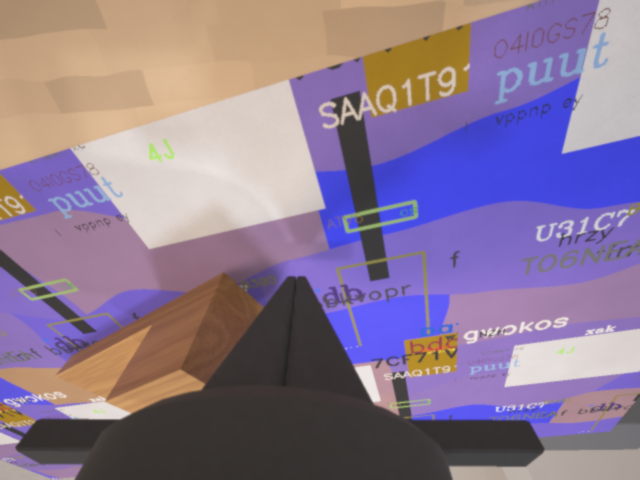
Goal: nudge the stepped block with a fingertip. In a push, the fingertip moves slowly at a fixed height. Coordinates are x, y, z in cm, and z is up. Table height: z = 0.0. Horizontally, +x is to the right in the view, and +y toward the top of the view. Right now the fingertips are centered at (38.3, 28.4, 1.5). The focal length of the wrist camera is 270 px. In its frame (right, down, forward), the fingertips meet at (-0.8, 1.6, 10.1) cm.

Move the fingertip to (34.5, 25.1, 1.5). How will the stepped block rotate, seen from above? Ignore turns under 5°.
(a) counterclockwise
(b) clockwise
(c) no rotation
c

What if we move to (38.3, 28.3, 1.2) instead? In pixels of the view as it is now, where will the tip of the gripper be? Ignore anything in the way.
(298, 279)

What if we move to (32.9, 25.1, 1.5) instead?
(180, 337)
